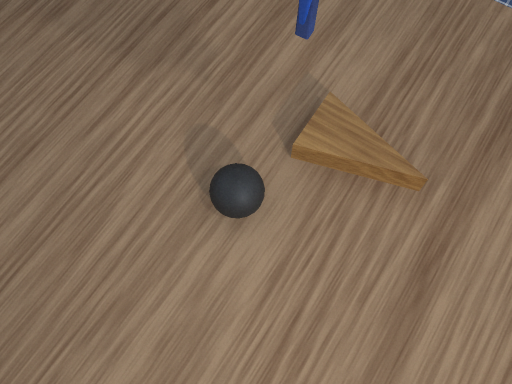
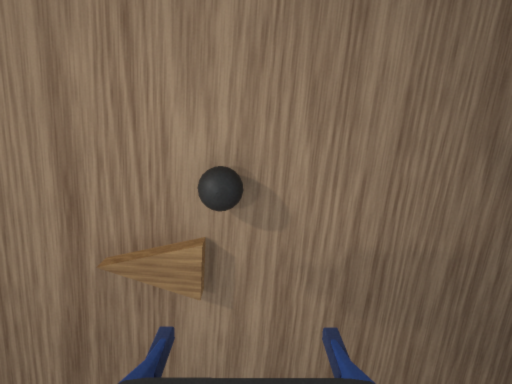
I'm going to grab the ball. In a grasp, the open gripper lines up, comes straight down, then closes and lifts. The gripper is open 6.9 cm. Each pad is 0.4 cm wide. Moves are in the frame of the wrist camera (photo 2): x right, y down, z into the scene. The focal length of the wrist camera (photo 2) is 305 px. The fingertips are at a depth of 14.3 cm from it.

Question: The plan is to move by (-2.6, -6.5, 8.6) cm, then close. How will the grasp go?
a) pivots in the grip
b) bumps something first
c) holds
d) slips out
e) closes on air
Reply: d

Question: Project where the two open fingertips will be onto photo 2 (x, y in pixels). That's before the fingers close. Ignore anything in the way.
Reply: (170, 192) and (262, 194)
